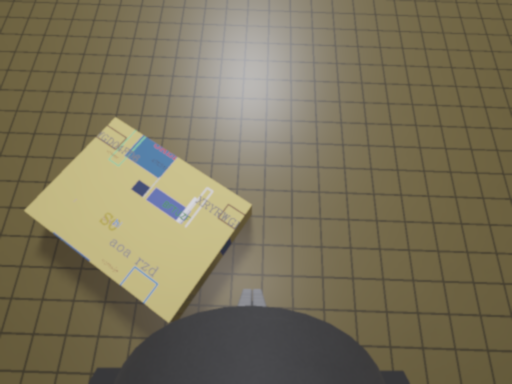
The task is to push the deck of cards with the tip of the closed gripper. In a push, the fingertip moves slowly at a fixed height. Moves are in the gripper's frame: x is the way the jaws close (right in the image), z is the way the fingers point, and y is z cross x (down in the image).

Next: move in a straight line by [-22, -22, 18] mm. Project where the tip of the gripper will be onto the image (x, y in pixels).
[207, 232]

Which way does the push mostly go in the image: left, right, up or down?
up

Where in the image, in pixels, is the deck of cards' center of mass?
[145, 212]

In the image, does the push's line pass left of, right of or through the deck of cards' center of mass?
Right of it

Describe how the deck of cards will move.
It slides, and turns counterclockwise by about 10° (seen from above).

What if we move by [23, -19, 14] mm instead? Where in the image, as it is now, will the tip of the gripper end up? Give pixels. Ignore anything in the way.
[301, 242]

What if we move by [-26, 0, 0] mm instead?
[194, 294]
